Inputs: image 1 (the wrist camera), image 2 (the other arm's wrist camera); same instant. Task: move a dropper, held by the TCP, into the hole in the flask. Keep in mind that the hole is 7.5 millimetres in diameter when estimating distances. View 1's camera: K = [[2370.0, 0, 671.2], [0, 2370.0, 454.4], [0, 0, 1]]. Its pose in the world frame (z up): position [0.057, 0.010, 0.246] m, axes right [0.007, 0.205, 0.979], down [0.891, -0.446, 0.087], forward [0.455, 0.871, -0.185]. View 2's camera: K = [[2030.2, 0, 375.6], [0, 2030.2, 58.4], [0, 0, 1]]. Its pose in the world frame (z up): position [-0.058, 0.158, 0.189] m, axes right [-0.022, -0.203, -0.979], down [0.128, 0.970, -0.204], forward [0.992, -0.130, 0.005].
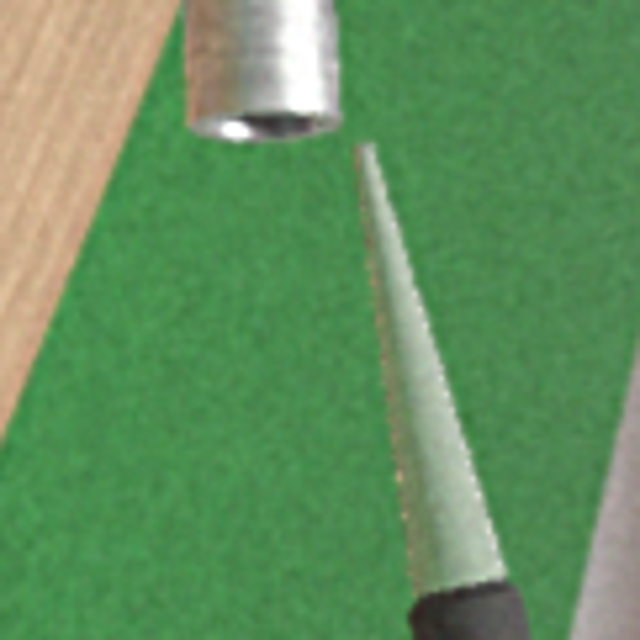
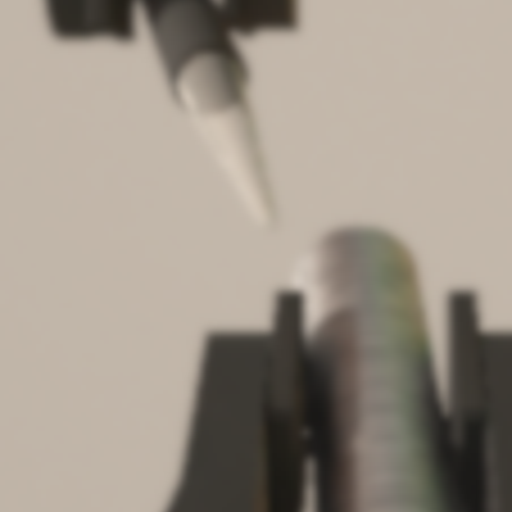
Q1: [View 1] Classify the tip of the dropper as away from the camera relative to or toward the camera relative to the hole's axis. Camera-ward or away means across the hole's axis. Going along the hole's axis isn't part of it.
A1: toward
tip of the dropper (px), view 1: (362, 147)
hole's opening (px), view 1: (265, 125)
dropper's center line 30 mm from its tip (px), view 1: (461, 591)
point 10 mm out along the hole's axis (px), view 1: (272, 272)
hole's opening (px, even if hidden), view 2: (356, 279)
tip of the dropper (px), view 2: (270, 225)
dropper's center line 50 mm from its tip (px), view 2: (179, 7)
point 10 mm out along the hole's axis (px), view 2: (349, 221)
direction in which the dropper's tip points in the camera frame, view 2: [0.24, 0.38, -0.89]
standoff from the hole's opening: 3 mm
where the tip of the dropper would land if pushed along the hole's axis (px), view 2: (271, 241)
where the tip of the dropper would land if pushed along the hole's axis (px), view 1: (359, 107)

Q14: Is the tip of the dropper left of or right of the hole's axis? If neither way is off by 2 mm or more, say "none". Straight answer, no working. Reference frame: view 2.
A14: left
